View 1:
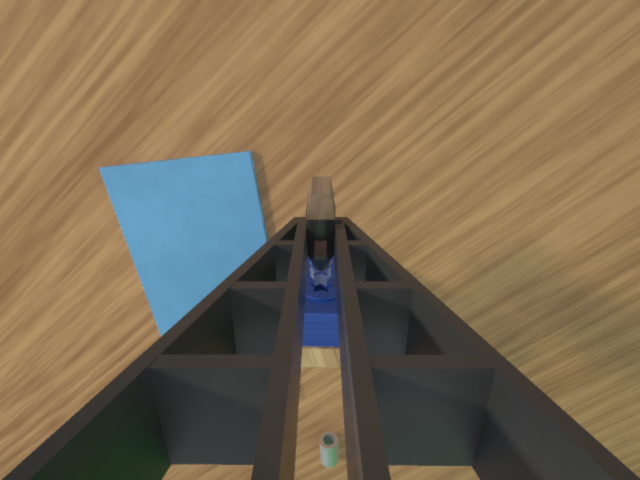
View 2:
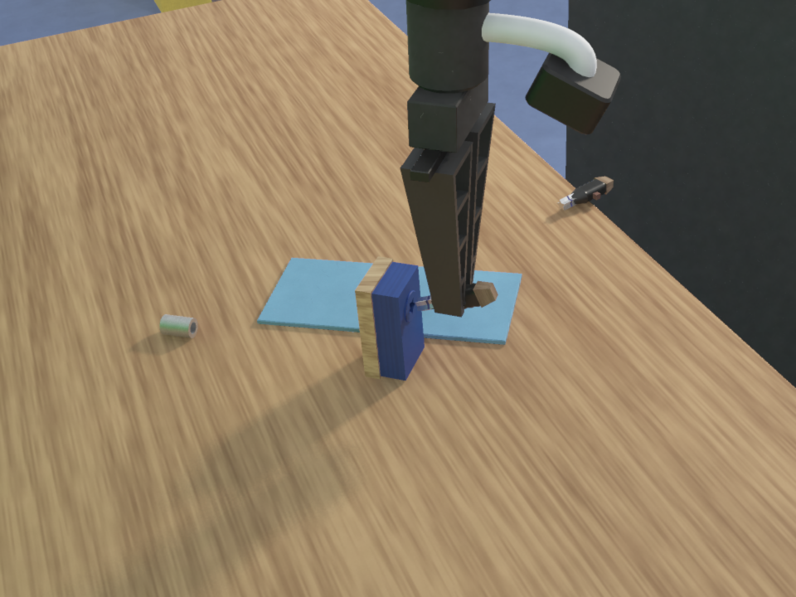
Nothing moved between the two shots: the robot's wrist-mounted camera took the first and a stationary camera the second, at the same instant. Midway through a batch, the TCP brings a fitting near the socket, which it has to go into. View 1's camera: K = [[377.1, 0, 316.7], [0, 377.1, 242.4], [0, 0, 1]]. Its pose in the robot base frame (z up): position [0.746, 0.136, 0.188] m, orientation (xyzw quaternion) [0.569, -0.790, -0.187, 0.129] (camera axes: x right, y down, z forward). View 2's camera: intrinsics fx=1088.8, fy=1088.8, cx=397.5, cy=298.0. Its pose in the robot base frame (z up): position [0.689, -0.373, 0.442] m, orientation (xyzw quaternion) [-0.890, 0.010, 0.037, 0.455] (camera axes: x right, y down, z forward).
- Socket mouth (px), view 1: (321, 286)
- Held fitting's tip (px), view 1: (320, 279)
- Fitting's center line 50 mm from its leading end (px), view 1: (320, 187)
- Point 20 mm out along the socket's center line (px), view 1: (322, 245)
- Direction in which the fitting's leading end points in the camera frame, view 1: [0.00, 0.68, 0.73]
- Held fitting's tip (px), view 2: (418, 305)
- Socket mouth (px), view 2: (411, 306)
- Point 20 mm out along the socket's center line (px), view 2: (442, 311)
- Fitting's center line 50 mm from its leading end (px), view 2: (492, 292)
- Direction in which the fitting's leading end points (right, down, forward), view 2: [-0.85, 0.16, 0.50]
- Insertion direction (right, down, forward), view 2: [-0.93, -0.15, 0.33]
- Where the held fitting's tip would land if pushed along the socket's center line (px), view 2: (411, 304)
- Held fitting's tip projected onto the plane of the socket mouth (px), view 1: (320, 288)

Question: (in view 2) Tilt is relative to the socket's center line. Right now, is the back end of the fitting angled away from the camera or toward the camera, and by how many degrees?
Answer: Toward the camera, 12 degrees

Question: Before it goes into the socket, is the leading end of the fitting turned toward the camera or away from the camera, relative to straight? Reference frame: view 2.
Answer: away

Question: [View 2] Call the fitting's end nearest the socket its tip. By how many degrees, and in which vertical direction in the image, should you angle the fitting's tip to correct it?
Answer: 17° up

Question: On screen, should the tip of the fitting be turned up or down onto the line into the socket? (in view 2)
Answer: up

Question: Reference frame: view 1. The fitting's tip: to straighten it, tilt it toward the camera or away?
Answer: Toward, by 21°.

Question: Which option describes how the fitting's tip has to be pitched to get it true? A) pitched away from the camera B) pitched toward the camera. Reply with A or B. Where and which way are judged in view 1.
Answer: B
